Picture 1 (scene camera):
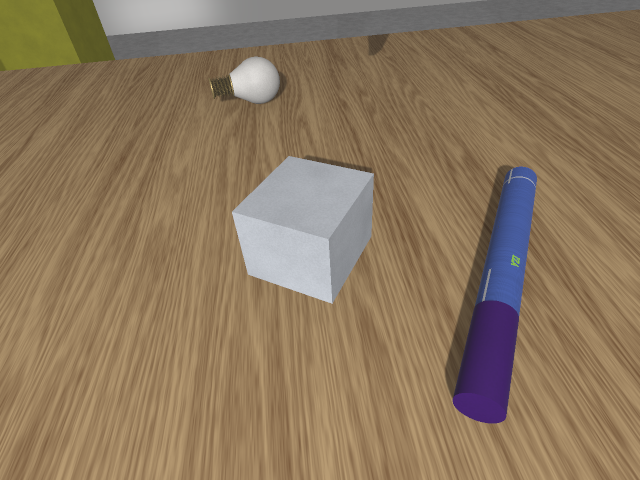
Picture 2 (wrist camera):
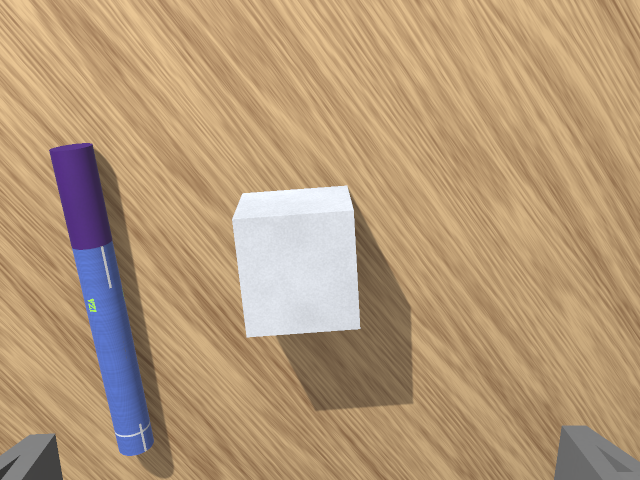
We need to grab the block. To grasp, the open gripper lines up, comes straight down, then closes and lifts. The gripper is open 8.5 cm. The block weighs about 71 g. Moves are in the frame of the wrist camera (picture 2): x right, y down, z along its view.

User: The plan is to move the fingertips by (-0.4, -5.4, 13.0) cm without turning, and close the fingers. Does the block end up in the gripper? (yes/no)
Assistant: yes

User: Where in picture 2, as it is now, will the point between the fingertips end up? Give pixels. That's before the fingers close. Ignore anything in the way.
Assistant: (305, 201)

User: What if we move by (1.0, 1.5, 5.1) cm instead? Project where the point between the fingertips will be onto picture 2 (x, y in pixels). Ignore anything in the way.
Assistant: (352, 449)

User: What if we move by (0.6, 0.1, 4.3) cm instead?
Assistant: (337, 405)

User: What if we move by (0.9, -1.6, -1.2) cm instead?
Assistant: (371, 393)

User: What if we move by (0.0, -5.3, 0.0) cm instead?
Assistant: (310, 161)

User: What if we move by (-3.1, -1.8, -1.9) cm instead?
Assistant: (87, 388)
